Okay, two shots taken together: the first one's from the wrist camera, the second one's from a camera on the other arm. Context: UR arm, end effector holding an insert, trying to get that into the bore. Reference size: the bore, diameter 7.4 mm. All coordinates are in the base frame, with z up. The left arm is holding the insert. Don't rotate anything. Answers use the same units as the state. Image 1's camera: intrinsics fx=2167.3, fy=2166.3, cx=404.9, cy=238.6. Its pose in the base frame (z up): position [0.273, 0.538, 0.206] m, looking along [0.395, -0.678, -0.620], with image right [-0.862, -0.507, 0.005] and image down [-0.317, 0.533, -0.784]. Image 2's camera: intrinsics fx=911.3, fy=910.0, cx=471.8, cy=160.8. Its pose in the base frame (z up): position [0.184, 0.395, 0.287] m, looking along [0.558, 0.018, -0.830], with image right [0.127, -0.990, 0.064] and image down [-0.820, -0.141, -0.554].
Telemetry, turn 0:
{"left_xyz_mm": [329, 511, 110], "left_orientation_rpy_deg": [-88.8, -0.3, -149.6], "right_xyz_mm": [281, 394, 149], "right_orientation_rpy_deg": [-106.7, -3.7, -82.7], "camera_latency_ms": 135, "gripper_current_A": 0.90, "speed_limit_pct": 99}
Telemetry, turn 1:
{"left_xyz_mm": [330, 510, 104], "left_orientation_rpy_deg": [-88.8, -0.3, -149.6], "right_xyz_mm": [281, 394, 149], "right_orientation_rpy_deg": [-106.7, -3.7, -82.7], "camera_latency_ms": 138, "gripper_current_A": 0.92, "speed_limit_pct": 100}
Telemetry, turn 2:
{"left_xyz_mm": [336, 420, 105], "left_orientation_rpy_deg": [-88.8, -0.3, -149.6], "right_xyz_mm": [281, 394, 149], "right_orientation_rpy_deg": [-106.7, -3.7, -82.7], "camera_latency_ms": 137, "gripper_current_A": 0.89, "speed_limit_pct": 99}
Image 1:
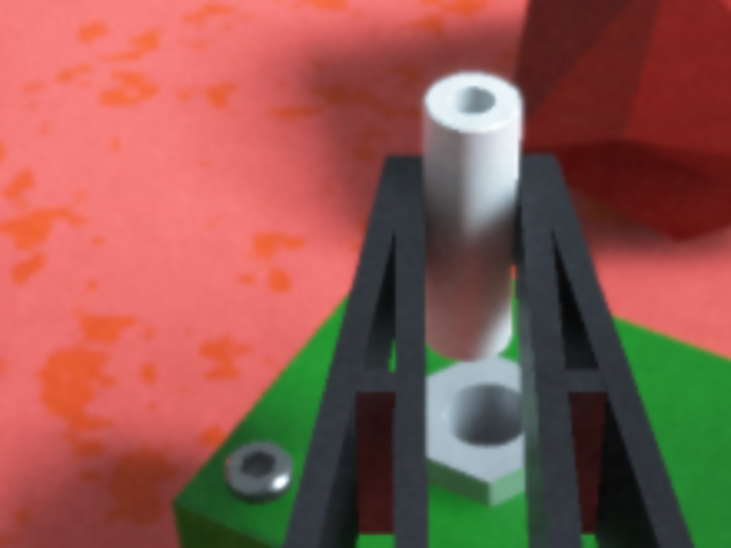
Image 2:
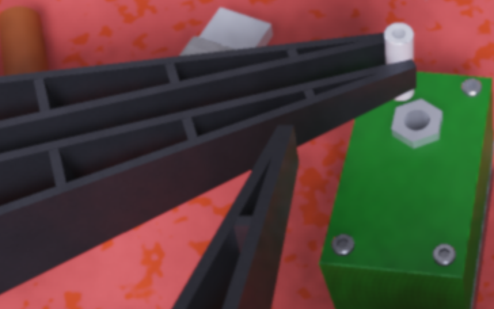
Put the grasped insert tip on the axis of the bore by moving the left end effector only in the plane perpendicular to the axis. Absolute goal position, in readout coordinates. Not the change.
[336, 417, 105]
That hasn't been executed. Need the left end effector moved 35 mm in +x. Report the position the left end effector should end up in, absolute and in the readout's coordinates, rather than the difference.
[371, 420, 105]
